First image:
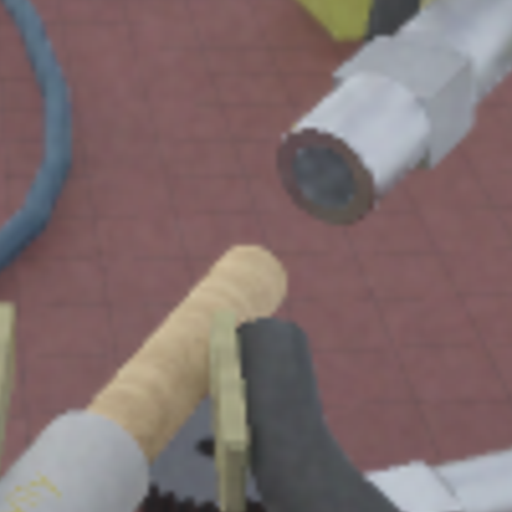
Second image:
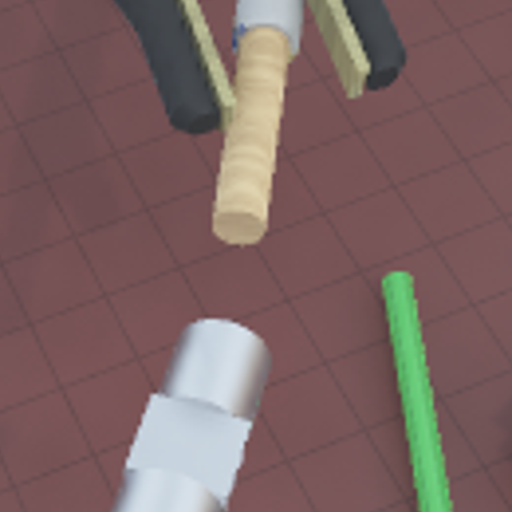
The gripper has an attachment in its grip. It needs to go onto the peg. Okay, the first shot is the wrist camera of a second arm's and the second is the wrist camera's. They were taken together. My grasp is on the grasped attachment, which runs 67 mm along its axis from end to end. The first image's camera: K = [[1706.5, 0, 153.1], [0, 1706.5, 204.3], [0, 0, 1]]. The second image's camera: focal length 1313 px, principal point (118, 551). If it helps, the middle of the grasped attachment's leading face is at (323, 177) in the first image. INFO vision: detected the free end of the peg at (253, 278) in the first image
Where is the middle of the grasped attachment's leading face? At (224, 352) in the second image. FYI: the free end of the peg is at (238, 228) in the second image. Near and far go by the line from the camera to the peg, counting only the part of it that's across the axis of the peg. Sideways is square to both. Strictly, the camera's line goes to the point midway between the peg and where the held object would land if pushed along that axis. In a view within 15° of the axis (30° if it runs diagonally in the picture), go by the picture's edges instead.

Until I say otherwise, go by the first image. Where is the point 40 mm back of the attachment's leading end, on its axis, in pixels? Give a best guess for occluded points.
(483, 25)
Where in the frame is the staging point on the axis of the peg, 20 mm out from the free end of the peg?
(324, 194)
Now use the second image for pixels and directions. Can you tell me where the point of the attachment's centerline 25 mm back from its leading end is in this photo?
(170, 507)
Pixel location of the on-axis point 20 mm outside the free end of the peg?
(220, 351)
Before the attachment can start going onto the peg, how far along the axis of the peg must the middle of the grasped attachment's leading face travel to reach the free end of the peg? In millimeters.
21.0 mm
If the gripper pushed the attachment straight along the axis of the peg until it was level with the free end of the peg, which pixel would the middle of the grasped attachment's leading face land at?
(243, 221)
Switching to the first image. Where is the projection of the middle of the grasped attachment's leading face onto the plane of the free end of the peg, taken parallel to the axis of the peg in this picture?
(248, 263)
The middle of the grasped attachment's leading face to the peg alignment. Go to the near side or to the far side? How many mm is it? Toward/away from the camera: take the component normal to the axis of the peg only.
far side, 0.9 mm
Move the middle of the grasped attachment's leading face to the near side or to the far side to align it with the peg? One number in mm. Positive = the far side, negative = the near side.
0.9
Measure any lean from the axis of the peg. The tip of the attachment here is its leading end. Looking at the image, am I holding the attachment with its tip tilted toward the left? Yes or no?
Yes
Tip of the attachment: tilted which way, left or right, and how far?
4° to the left
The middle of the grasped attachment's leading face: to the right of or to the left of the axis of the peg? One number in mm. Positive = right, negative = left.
-1.3
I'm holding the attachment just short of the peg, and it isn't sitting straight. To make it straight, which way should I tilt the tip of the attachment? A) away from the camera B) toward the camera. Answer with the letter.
B
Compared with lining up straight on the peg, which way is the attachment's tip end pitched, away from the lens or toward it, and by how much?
Away from the lens, 10°
